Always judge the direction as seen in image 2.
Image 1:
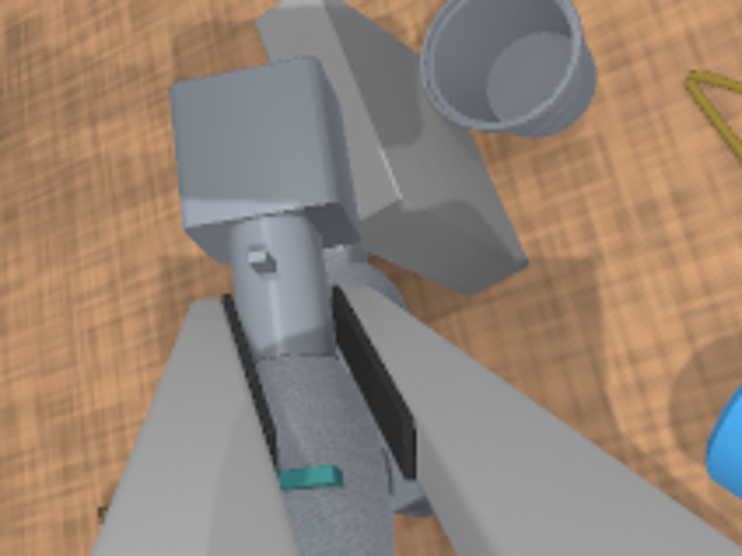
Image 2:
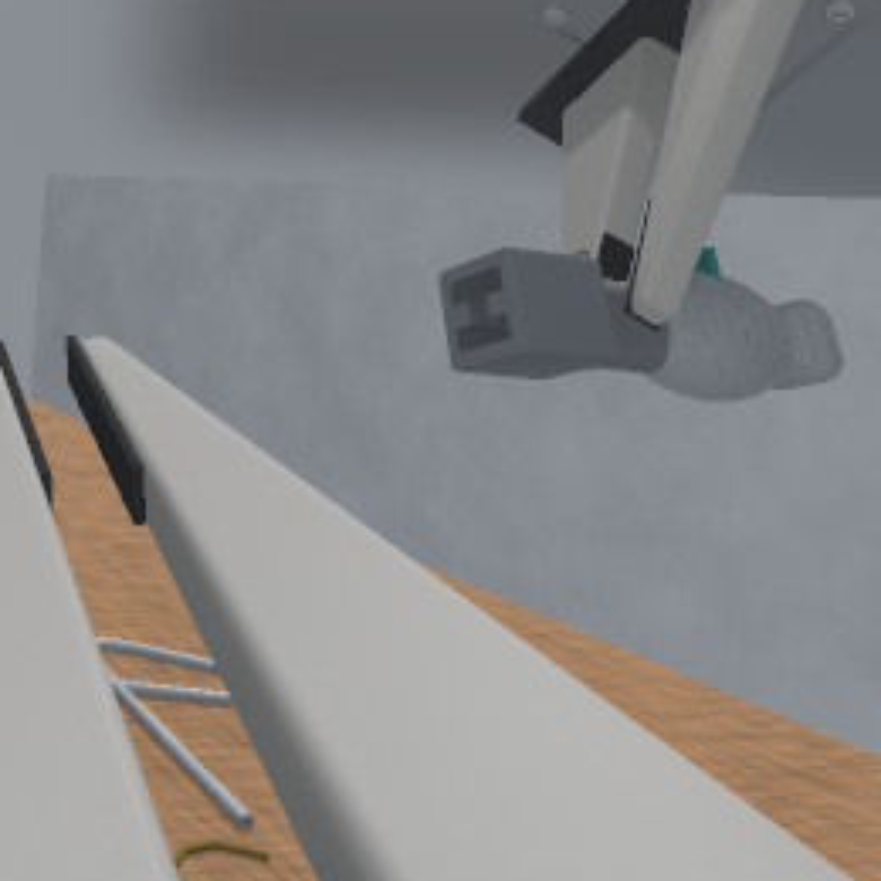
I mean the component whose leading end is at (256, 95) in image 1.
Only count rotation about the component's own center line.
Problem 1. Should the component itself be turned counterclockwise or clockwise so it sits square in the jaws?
Counterclockwise
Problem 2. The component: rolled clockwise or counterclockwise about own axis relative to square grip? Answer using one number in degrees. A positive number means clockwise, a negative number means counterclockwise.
+18
